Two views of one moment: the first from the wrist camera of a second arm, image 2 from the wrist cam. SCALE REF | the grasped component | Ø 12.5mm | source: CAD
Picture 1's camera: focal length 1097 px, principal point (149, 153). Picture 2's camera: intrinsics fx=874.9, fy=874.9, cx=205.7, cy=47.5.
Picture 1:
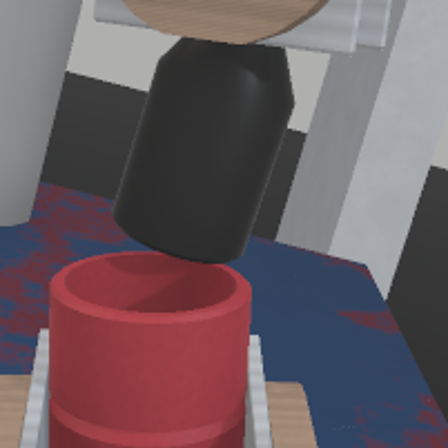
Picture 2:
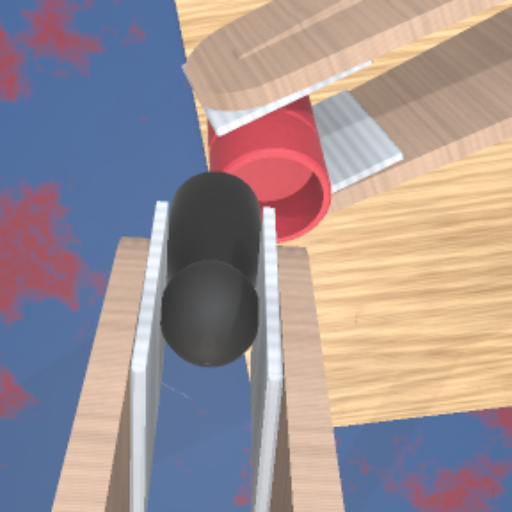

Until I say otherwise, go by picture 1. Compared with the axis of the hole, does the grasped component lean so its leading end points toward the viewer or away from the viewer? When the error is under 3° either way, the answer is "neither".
neither
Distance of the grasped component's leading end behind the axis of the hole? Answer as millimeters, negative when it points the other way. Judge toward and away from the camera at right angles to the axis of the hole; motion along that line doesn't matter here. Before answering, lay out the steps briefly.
Picture 1: leading end at (176, 235), hole at (150, 281)
Picture 2: leading end at (215, 212), hole at (271, 199)
Let g be the gap along the axis, d the offset away from picture 1's camera, and s the offset to the right in picture 1
s ≈ 2.1 mm
In picture 1 it looks 4.2 mm out along the axis: 0.94 g + 0.34 d = 4.2
In picture 2 it looks -8.0 mm across the axis (right is positive): -0.98 d - 0.2 s = -8.0
Solving: g = 1.7 mm, d = 7.7 mm
So: 7.7
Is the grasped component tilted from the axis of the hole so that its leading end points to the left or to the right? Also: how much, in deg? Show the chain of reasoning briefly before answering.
Leading end at (176, 235)
10 mm back along its center line: (209, 133)
If it were straight, that would be at (179, 127)
The difference has a component of 30.1 px to the right
At about 11.36 px/mm, that's 30.1 / 11.36 = 2.6 mm
Its tail end leans asin(2.6 / 10) = 15° that way, so its leading end points to the left
So: 15° left
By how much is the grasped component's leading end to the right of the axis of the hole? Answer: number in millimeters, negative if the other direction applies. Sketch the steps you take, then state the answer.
Leading end at (176, 235), hole at (150, 281)
Gap along the axis ≈ 1.7 mm
Pushed straight in, it lands at (175, 253)
Its miss has a component of 23.8 px to the right
Scale that way ≈ 11.47 px/mm
Offset = 23.8 / 11.47 = 2.1 mm
So: 2.1
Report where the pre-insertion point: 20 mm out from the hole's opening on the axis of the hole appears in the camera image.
(157, 44)
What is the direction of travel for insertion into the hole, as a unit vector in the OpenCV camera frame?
[-0.03, 0.97, 0.22]
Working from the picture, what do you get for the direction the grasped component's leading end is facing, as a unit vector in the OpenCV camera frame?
[-0.29, 0.92, 0.25]
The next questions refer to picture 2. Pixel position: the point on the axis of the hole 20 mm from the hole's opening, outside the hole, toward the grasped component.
(287, 305)
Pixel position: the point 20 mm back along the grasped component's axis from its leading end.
(211, 284)
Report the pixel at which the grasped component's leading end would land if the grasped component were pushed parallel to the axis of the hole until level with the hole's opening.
(214, 204)
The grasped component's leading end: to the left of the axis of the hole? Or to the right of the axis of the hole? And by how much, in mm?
8.0 mm left
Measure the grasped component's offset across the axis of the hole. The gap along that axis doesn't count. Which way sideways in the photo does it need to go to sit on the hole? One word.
right
